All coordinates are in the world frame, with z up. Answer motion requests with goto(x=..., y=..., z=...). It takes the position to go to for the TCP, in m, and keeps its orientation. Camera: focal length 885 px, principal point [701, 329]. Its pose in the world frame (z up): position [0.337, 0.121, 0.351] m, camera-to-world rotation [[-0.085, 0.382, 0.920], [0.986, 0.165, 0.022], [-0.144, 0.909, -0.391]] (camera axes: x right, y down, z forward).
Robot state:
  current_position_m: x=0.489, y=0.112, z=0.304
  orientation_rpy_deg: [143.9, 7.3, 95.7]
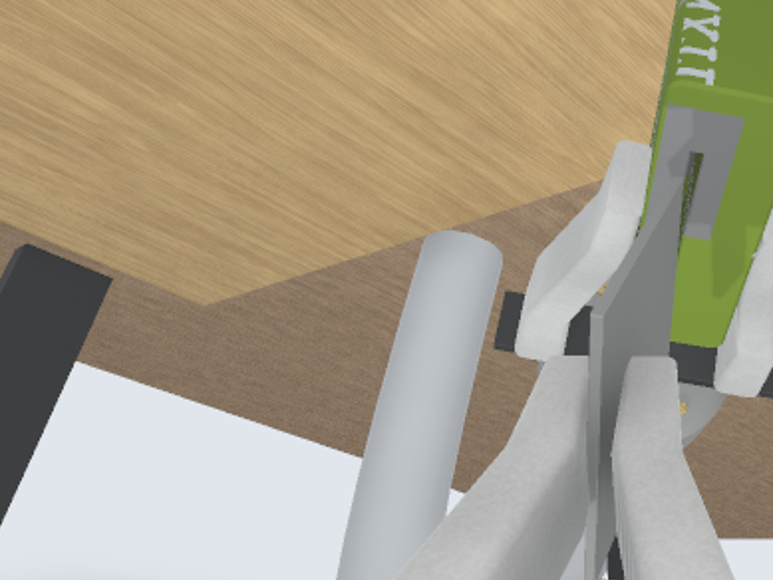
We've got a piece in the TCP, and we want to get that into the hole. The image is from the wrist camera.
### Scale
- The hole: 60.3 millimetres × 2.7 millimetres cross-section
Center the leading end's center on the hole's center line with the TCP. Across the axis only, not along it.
goto(x=0.502, y=0.112, z=0.307)
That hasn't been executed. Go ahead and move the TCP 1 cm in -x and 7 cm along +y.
goto(x=0.479, y=0.182, z=0.304)
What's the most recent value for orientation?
[143.9, 7.3, 95.7]
